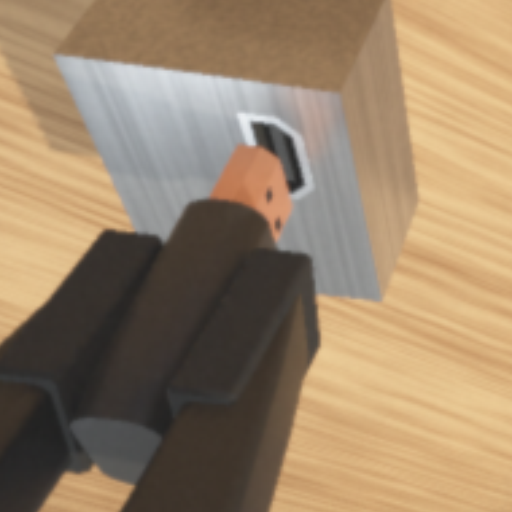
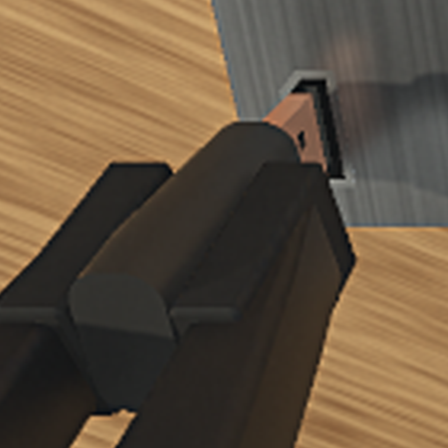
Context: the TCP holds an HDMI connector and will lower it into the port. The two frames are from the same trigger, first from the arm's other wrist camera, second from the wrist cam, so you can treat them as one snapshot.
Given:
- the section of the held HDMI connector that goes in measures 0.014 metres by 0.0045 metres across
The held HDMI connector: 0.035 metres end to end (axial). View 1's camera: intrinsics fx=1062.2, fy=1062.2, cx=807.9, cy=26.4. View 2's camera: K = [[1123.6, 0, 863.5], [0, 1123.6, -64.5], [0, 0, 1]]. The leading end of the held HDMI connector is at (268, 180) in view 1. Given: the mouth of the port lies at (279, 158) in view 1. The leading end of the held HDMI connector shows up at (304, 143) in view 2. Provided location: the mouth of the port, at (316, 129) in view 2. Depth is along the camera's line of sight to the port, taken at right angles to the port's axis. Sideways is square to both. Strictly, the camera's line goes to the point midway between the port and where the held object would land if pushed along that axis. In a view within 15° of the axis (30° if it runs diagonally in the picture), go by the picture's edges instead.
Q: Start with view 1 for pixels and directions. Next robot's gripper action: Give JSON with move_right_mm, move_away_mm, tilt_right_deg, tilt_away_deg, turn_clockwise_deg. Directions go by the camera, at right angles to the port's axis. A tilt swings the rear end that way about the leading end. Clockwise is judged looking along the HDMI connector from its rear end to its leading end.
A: {"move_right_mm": 0.1, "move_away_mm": -0.1, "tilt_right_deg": 0, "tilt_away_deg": 0, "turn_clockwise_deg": 0}
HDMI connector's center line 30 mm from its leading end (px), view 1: (153, 408)
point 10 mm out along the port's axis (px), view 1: (247, 223)
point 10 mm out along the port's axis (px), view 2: (276, 174)
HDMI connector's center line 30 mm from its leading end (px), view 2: (160, 309)
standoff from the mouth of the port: 3.4 mm
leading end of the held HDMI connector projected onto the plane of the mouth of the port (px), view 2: (316, 129)
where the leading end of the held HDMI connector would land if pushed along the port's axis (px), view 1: (279, 159)
